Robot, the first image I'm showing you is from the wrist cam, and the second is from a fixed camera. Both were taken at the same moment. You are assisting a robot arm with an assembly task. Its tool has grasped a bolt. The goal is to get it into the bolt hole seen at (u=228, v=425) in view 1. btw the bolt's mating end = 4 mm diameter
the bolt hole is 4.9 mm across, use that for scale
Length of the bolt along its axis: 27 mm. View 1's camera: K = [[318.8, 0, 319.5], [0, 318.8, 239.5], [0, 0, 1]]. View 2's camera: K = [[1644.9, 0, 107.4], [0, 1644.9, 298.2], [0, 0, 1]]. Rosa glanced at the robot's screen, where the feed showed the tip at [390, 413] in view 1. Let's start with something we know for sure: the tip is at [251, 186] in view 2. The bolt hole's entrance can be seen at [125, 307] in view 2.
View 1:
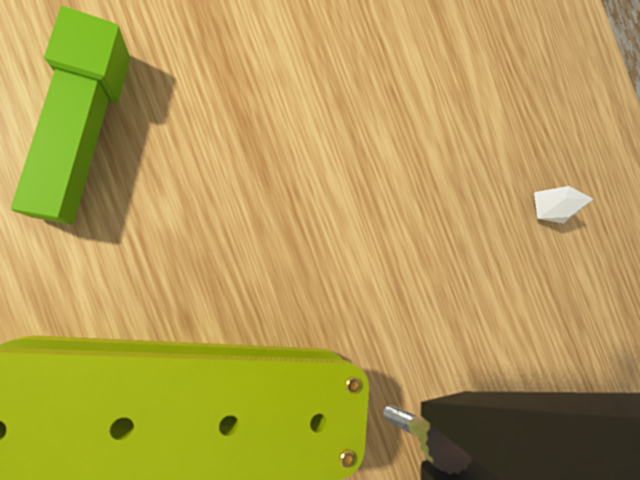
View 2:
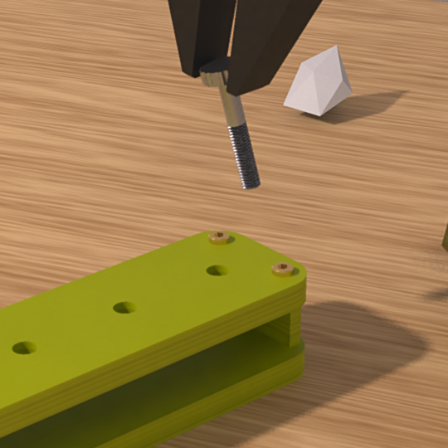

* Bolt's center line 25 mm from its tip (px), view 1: [445, 439]
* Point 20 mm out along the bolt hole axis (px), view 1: [233, 470]
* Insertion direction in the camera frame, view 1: [-0.32, 0.12, 0.94]
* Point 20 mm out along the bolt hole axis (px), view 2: [122, 214]
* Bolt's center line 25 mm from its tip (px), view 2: [224, 72]
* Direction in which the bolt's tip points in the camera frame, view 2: [0.25, 0.88, 0.40]
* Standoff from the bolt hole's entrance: 11.9 mm
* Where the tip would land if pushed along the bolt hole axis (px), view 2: [251, 238]
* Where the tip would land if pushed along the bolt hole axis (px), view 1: [369, 397]

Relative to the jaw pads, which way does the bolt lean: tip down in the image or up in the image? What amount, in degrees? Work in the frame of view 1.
Down, 18°

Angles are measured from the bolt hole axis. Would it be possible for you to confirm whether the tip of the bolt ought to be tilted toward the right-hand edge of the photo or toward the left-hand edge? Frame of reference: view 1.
It ought to be tilted toward the left-hand edge.

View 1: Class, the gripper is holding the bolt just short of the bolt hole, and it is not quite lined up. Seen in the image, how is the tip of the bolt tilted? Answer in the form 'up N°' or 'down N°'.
down 11°

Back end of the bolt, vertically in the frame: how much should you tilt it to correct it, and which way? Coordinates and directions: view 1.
11°, down

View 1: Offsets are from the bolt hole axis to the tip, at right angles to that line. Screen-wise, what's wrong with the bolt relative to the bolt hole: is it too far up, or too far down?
It's too far up on the screen.

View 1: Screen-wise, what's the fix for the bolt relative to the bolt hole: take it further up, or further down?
Take it further down on the screen.
